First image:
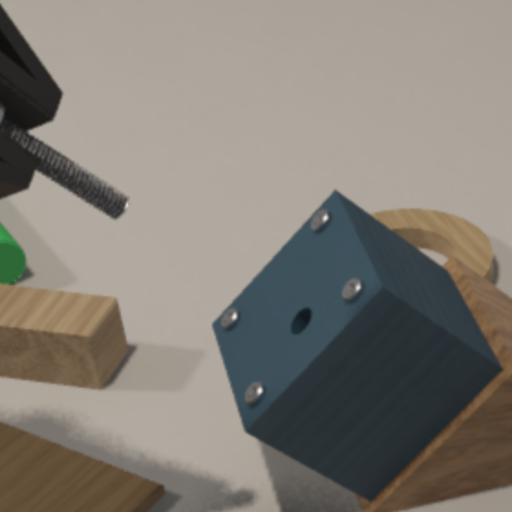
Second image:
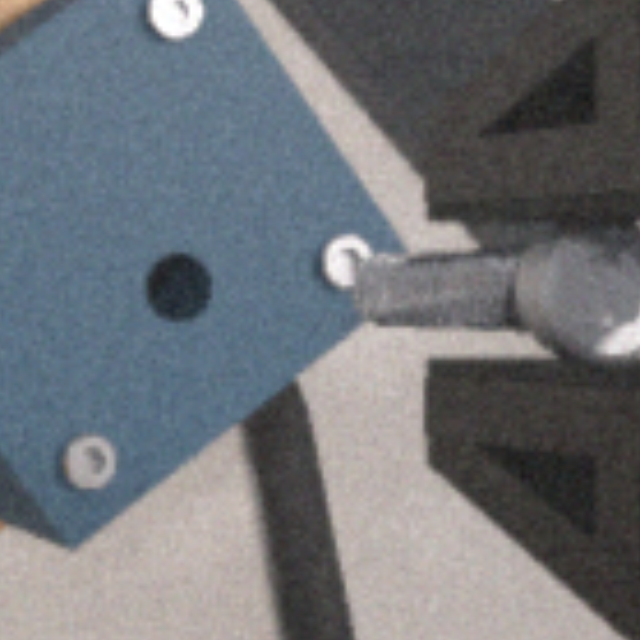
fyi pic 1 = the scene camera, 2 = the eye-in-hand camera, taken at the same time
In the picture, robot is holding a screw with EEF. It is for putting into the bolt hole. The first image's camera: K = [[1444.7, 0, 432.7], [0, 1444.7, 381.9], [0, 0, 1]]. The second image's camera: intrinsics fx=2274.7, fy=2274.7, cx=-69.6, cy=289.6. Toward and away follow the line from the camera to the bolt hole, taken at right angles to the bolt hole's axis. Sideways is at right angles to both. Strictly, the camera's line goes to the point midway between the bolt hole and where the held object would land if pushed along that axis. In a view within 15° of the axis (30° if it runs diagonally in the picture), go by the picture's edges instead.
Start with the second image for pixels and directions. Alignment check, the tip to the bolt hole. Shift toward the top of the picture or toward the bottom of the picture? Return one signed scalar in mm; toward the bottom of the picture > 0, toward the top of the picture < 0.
-0.2
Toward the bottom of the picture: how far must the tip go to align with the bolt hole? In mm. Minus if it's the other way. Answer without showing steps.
-0.2
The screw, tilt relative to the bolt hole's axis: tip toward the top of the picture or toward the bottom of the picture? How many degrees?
0.0 deg
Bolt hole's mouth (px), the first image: (301, 321)
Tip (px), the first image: (121, 208)
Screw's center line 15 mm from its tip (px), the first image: (49, 163)
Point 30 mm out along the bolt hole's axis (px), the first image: (179, 243)
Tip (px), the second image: (383, 290)
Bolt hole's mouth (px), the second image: (178, 288)
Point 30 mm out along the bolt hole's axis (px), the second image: (311, 287)
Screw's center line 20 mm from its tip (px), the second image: (524, 290)
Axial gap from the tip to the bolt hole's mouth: 42.8 mm
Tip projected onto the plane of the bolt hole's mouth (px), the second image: (179, 290)
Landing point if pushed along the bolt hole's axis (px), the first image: (301, 322)
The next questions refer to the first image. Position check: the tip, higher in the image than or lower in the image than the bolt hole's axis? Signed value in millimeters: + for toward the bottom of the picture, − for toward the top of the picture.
+0.2
